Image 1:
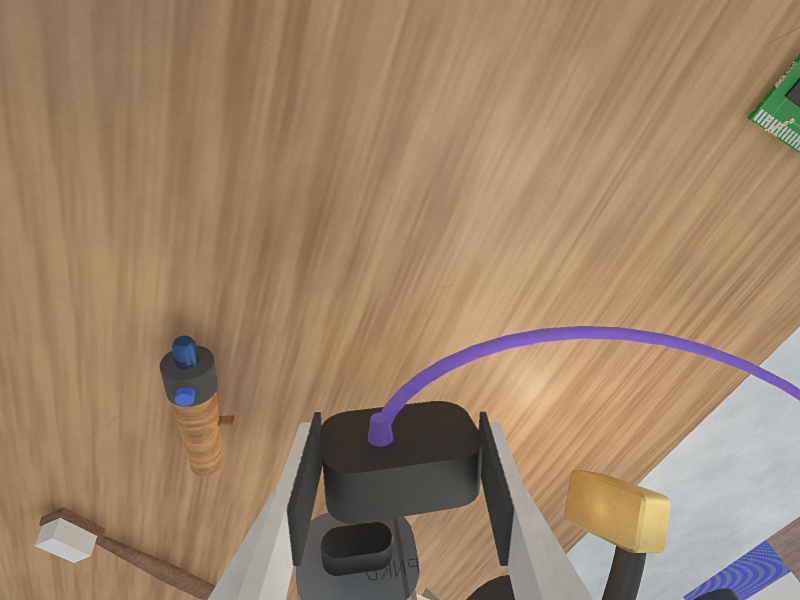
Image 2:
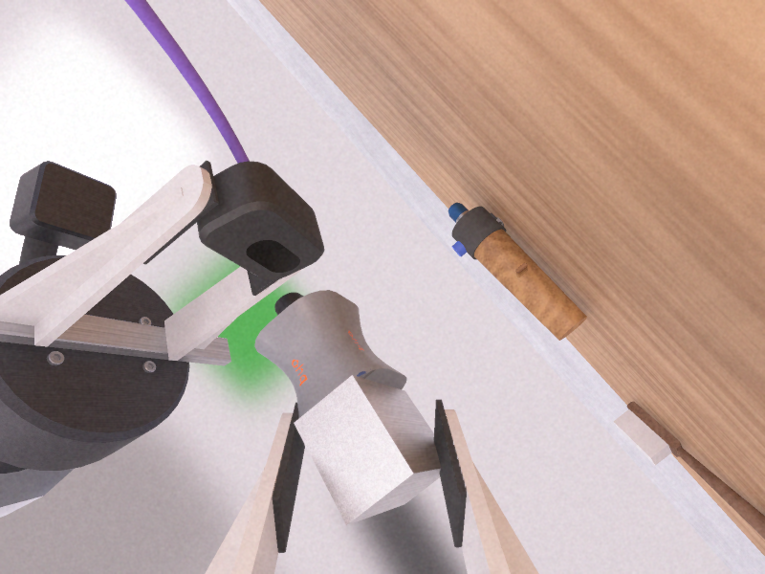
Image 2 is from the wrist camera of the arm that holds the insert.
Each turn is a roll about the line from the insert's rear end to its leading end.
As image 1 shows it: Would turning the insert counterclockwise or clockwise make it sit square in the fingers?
counterclockwise

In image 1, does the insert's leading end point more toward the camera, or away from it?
toward

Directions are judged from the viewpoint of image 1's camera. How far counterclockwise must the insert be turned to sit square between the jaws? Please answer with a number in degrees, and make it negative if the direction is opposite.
+28

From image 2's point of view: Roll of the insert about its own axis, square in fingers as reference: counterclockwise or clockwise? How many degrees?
28° counterclockwise

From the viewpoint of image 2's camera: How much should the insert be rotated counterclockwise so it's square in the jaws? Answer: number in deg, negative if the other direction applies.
-28
